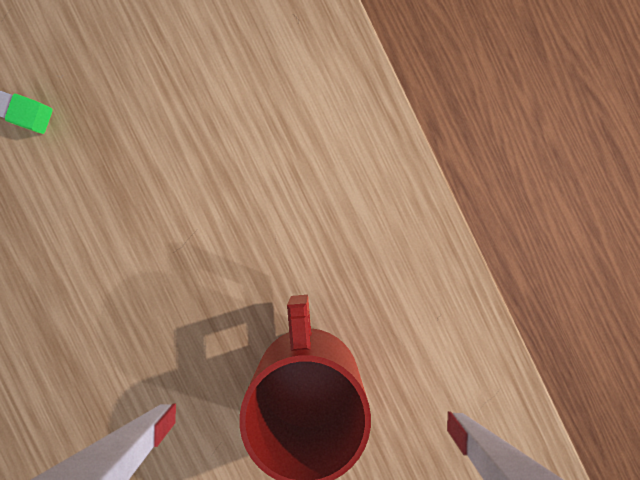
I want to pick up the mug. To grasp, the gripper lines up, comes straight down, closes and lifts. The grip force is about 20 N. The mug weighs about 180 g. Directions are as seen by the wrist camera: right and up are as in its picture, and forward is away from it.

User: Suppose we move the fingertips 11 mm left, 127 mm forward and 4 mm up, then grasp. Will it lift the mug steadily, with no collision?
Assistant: No.

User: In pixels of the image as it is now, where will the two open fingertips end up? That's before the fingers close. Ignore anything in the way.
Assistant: (226, 322) and (367, 326)

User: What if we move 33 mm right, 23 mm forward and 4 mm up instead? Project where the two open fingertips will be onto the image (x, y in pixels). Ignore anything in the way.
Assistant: (288, 375) and (520, 382)

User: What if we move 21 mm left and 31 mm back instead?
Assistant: (45, 464) and (397, 474)

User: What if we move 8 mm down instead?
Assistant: (175, 440) and (447, 448)

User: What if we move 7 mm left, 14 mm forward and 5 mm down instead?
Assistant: (169, 411) and (414, 417)

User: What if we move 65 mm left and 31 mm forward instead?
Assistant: (27, 381) and (249, 387)
